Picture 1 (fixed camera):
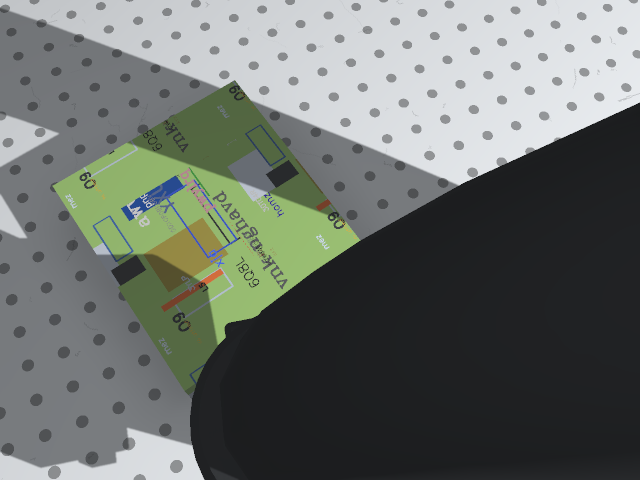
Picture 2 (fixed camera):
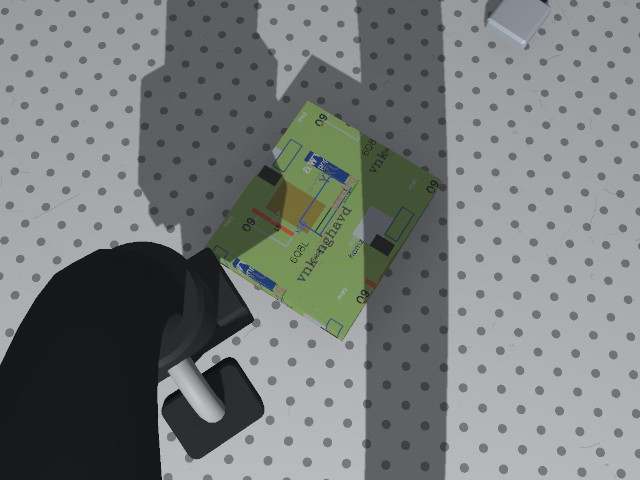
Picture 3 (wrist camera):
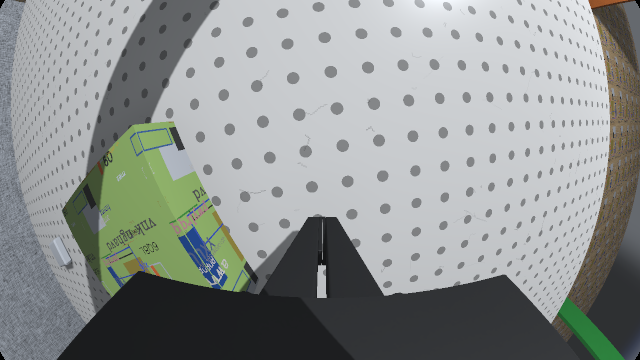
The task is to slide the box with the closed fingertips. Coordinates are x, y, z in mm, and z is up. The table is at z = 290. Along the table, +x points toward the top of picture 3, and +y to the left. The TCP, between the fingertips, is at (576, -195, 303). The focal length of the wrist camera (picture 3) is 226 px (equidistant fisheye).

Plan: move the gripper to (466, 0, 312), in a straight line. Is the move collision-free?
No.
